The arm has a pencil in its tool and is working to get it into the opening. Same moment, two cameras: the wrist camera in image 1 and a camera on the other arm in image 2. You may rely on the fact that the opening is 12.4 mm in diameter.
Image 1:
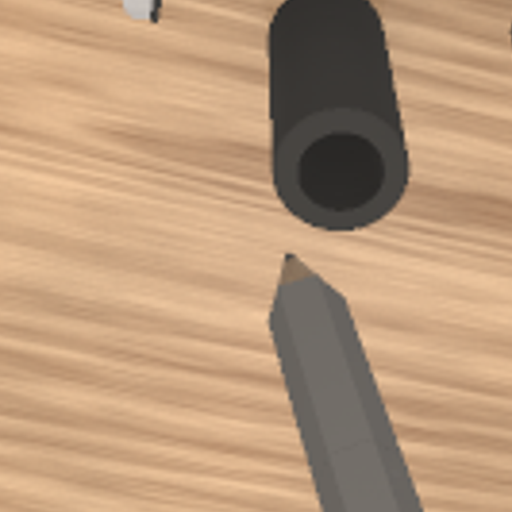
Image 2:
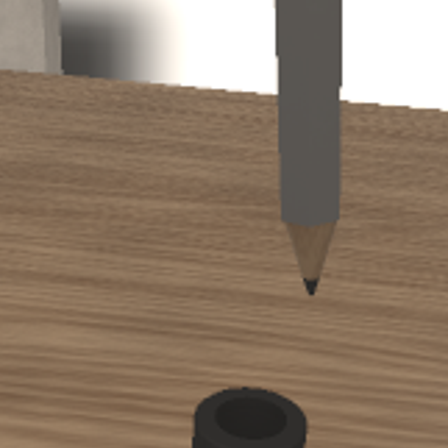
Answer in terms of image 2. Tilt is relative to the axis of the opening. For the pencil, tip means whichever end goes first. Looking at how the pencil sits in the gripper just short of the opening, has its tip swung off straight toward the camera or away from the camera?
Its tip has swung 3° away from the camera.
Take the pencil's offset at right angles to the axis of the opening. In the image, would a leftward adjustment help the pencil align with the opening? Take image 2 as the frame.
Yes
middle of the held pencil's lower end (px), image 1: (289, 256)
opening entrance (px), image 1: (341, 172)
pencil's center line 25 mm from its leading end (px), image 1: (321, 357)
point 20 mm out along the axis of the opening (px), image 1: (349, 240)
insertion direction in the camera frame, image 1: [-0.12, -0.46, 0.88]
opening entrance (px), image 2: (250, 417)
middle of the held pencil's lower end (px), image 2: (311, 294)
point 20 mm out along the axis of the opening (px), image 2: (260, 314)
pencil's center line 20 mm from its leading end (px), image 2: (310, 172)
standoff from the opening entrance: 23 mm
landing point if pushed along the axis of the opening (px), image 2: (296, 415)
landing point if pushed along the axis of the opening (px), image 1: (284, 174)
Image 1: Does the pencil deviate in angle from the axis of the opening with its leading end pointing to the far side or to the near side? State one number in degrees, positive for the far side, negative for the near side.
0
